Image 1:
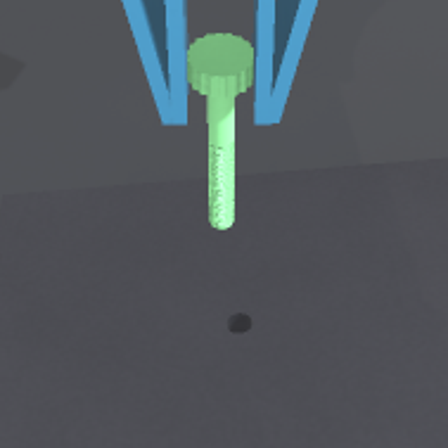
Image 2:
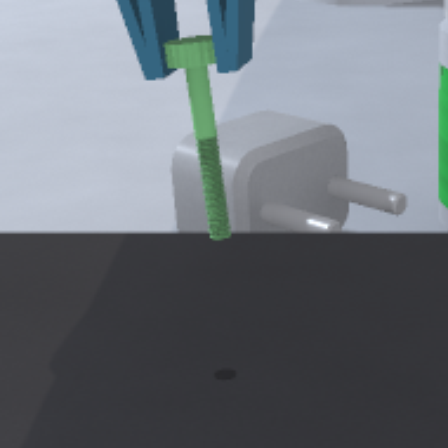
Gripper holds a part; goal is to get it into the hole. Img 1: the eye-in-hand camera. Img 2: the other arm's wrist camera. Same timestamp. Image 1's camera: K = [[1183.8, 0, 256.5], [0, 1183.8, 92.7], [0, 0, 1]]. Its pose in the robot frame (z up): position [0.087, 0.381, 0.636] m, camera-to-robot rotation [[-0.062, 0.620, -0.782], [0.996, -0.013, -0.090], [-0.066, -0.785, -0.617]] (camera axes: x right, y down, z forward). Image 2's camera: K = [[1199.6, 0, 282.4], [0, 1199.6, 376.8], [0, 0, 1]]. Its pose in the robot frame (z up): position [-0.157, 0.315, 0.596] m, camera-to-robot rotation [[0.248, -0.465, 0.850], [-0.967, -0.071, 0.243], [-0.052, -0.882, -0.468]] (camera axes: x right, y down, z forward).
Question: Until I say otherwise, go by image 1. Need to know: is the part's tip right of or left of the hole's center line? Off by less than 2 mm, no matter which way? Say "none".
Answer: none
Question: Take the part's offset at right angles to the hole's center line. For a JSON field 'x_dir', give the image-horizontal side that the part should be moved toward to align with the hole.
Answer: right
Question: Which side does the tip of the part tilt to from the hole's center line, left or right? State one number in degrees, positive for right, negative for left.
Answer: -4
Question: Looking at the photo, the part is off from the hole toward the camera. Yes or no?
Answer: Yes
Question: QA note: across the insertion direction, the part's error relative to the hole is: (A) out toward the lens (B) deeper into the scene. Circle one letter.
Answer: A
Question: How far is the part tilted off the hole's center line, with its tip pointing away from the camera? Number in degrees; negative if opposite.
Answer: 5
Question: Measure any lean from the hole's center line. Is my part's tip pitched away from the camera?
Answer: Yes.
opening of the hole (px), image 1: (239, 323)
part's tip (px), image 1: (221, 220)
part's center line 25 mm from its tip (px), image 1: (220, 60)
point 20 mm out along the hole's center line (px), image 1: (226, 212)
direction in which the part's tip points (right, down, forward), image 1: [-0.02, 0.74, 0.67]
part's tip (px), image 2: (220, 236)
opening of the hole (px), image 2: (225, 374)
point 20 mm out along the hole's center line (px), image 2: (214, 242)
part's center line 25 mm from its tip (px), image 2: (193, 46)
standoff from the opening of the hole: 20 mm
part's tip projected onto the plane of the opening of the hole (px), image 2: (231, 369)
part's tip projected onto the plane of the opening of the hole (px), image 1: (234, 332)
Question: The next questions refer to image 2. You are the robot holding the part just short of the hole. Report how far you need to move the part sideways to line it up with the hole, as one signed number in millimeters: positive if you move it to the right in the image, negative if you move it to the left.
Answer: -1 mm
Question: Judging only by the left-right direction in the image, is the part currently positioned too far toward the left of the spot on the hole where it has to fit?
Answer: No
